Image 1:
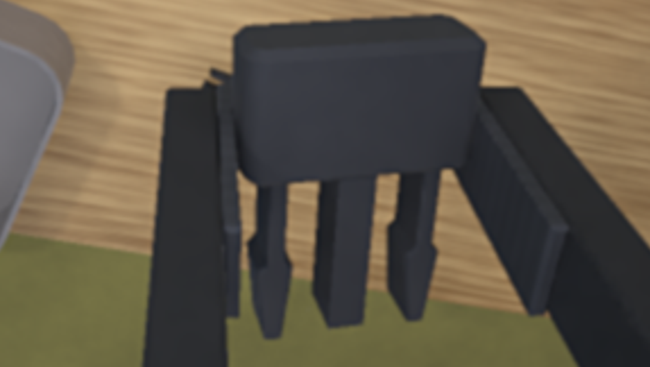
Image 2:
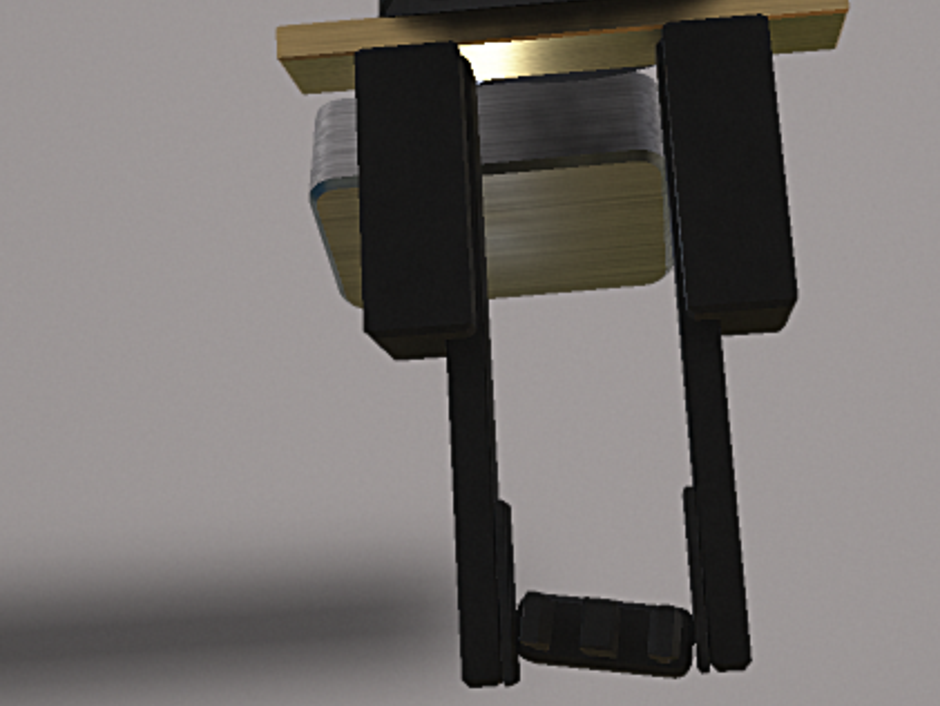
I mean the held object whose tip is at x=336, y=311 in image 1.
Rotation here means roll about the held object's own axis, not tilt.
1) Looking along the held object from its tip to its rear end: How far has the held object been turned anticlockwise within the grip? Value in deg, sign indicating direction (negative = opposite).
-9

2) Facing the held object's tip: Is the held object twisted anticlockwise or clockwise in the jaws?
clockwise

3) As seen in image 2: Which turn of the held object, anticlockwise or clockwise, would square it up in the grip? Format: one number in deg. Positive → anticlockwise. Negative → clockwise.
9
